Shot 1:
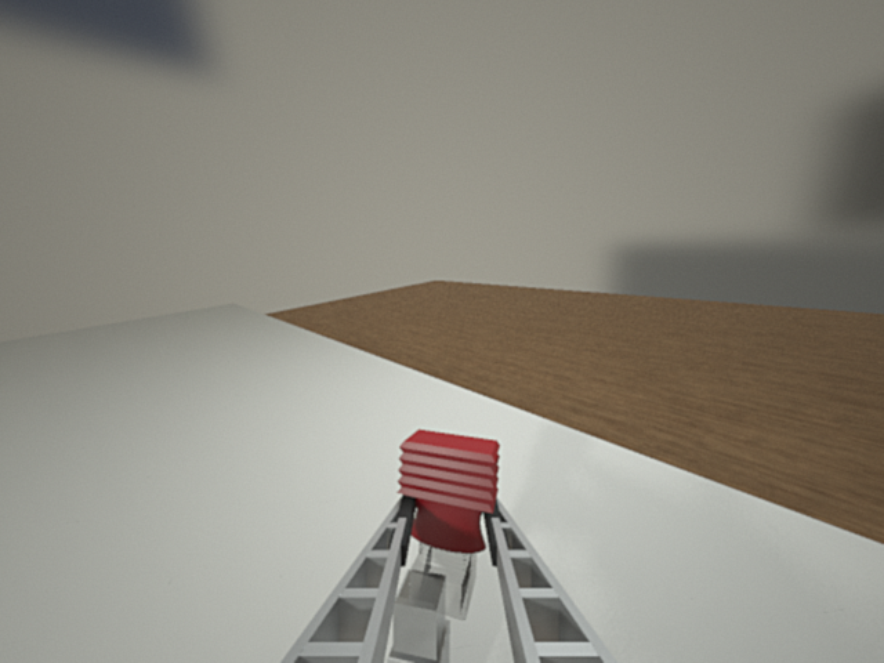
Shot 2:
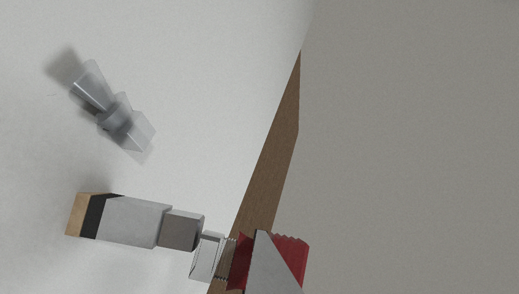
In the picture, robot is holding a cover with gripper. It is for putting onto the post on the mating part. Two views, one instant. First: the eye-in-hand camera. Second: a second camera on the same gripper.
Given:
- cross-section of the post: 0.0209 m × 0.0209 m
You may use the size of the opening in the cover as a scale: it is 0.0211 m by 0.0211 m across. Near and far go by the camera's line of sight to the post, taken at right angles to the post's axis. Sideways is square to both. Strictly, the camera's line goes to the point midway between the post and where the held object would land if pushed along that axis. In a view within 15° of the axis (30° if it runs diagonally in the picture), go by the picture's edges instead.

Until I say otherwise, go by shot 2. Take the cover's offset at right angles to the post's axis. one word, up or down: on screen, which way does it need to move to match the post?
up
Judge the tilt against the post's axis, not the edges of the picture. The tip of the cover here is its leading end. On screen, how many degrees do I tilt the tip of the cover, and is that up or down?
2.3°, down
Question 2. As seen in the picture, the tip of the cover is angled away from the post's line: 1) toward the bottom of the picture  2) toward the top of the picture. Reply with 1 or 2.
2
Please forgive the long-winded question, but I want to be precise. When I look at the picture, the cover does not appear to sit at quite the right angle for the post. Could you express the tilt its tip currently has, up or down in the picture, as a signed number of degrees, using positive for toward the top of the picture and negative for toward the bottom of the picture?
+2.3°
